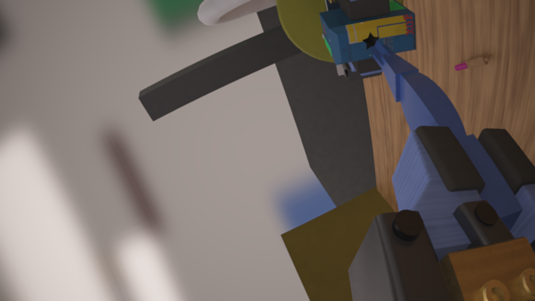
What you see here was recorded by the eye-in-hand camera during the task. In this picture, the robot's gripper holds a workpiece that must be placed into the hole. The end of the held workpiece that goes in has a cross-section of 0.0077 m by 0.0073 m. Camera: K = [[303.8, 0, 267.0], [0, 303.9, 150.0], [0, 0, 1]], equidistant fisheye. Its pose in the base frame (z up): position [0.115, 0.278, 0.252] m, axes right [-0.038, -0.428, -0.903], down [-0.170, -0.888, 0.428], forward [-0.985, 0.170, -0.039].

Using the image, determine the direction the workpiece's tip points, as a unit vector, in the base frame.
[-0.62, 0.73, -0.29]
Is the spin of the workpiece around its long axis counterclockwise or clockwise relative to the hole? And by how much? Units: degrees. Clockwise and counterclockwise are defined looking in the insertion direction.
0°
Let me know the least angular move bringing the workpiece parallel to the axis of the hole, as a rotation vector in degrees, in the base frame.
[0, 0, 0]
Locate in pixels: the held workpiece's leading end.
(377, 48)
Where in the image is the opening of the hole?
(371, 41)
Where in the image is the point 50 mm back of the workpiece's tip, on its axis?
(434, 123)
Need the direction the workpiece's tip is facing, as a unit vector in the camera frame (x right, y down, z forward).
[-0.03, -0.67, 0.74]
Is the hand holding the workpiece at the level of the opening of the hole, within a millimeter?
no
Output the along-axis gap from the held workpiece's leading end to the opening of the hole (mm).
8.5 mm
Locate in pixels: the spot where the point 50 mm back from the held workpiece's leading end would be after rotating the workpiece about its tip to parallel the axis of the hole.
(433, 123)
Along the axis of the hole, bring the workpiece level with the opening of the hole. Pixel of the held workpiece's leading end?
(371, 41)
